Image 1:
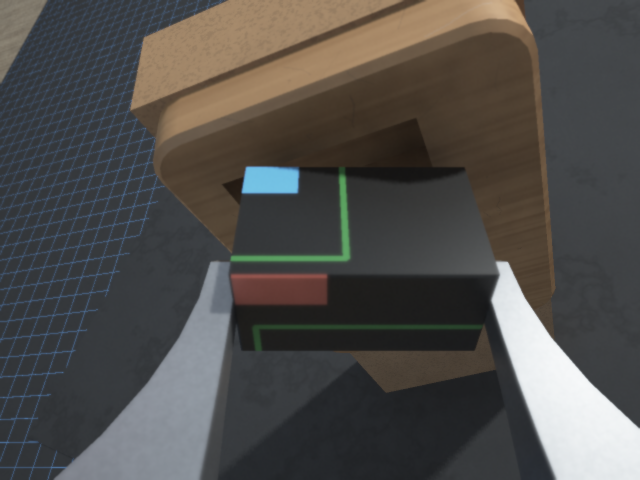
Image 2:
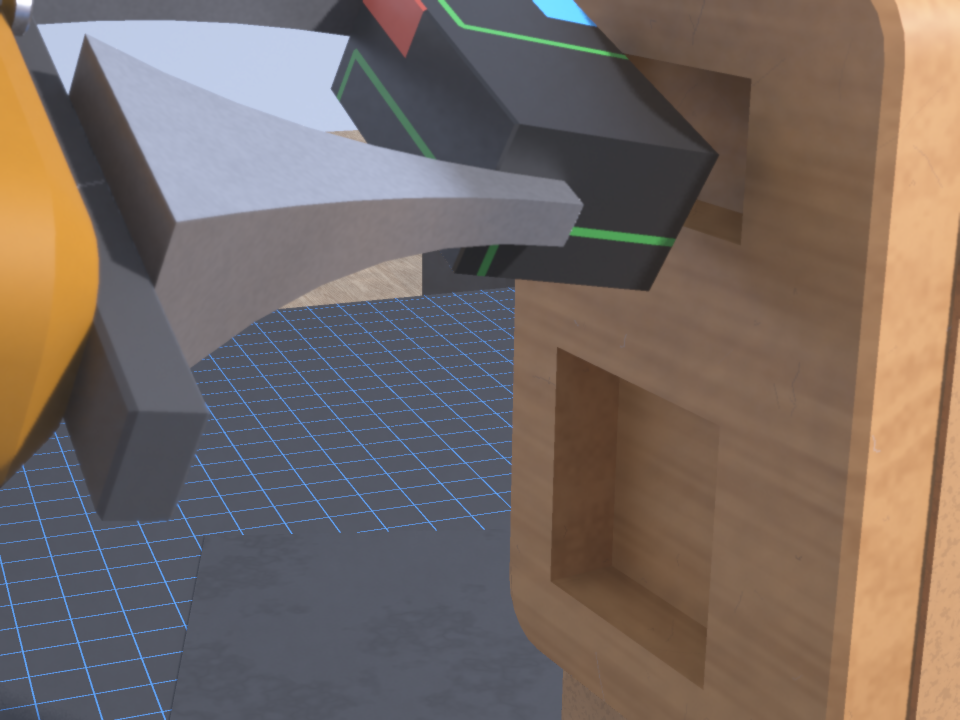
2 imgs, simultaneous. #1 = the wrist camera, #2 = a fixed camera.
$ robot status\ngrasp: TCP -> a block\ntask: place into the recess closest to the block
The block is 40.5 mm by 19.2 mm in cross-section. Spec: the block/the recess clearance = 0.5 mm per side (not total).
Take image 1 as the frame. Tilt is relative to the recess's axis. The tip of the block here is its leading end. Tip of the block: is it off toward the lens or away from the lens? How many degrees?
Away from the lens, 11°

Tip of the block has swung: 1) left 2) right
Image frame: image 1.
2

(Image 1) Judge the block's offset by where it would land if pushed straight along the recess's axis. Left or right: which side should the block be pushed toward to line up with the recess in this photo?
left

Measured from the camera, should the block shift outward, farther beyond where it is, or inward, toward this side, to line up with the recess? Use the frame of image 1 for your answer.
Outward

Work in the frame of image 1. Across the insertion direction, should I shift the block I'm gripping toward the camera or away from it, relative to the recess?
I should shift it away from the camera.

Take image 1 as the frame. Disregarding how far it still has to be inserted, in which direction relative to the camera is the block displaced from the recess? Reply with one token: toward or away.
toward

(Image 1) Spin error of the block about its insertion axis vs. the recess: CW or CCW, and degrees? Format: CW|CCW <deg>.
CW 22

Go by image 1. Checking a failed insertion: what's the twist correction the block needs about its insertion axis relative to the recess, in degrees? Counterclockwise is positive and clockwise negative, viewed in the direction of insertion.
22°
